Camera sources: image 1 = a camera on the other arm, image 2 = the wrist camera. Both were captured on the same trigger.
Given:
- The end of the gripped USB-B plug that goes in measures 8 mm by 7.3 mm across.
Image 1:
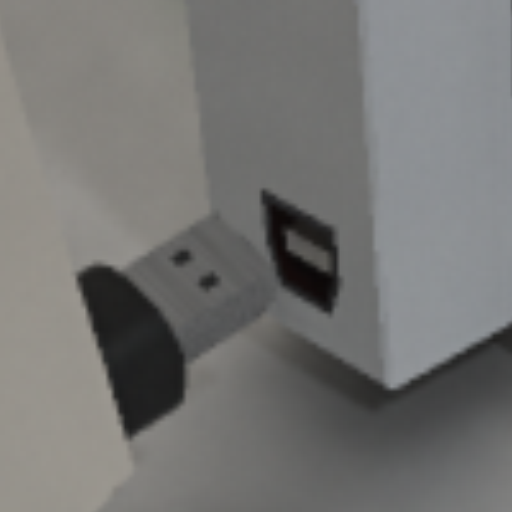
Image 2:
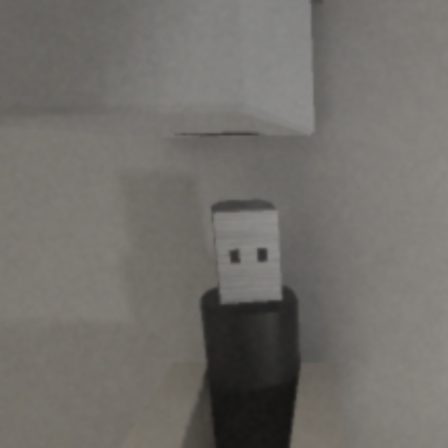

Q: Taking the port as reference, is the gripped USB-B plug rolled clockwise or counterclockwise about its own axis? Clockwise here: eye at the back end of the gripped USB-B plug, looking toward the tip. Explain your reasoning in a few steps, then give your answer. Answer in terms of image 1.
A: Across its tip, its midline runs from [216, 239] to [275, 294]
Matched to the port, that would run from [217, 249] to [274, 284]
So it's rolled about 16° clockwise
Final answer: clockwise
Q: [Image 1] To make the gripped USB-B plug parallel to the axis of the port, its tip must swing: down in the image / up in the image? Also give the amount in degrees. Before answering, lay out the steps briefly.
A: Tip at [245, 266]
10 mm back along its center line: [158, 322]
If it were straight, that would be at [157, 312]
The difference has a component of 8.7 px down in the image
At about 11.93 px/mm, that's 8.7 / 11.93 = 0.7 mm
Its back end leans asin(0.7 / 10) = 4° that way, so its tip points up in the image
Final answer: down, 4°
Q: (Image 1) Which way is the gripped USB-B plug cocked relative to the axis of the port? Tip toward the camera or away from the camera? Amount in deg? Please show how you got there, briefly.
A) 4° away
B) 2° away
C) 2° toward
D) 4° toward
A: If it were straight, the gripped USB-B plug would be seen about 60° from end-on
It's seen about 64° from end-on
Its back end leans 64 - 60 = 4° away from the camera, so its tip points toward the camera
Final answer: D
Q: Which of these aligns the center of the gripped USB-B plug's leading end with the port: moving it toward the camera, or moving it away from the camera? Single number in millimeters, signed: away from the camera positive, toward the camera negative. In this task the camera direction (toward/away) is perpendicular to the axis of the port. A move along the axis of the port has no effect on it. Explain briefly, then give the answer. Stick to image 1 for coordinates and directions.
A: Image 1: tip at [245, 266], port at [302, 255]
Image 2: tip at [242, 204], port at [223, 134]
Let g be the gap along the axis, d the offset away from image 1's camera, and s the offset downward in image 1
s ≈ -1.4 mm
In image 1 it looks 4.9 mm out along the axis: 0.85 g + 0.52 d = 4.9
In image 2 it looks 1.7 mm across the axis (right is positive): -0.64 d + 0.76 s = 1.7
Solving: g = 8.4 mm, d = -4.3 mm
Final answer: 4.3
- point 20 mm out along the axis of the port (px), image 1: [130, 345]
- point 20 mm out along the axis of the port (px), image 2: [235, 289]
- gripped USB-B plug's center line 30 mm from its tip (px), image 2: [257, 412]
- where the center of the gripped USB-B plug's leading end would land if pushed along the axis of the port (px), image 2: [237, 132]
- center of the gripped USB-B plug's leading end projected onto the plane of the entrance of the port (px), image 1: [317, 229]
